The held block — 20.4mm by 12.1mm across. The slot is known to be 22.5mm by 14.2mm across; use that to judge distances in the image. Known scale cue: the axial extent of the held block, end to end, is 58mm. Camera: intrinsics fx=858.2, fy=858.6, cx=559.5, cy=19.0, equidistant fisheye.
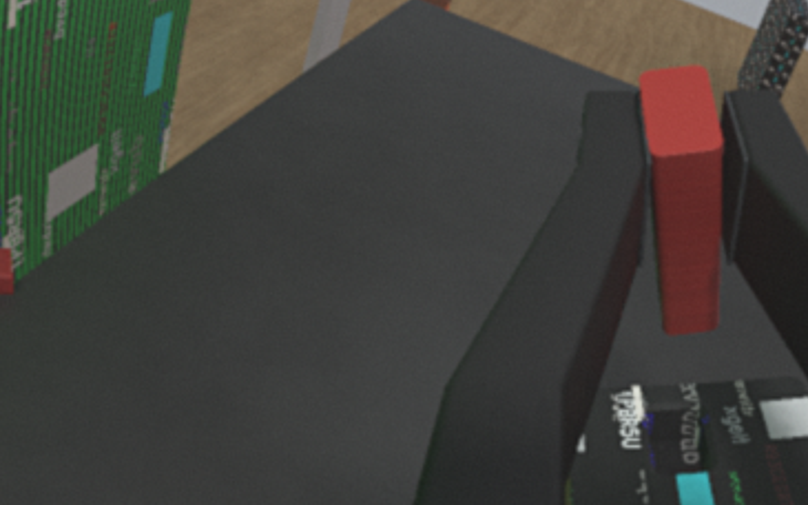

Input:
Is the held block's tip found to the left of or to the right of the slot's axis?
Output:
left
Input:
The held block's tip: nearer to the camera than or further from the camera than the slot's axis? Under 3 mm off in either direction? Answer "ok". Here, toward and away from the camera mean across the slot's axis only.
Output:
ok
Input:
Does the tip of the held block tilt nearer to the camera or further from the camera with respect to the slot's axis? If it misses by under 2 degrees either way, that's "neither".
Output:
further
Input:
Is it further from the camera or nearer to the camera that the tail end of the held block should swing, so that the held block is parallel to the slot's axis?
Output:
further
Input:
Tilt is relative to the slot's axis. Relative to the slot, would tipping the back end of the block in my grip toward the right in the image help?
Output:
Yes
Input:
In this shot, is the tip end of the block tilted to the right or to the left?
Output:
It's tilted to the right.
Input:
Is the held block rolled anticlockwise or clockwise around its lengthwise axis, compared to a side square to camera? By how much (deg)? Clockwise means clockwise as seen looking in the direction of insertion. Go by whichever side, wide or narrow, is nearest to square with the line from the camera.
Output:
anticlockwise, 5 degrees
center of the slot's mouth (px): [678, 437]
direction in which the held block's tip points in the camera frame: [0.13, 0.77, 0.62]
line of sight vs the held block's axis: 32 degrees
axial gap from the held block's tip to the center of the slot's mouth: 45.0 mm
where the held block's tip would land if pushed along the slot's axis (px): [671, 433]
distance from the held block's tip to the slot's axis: 2.1 mm
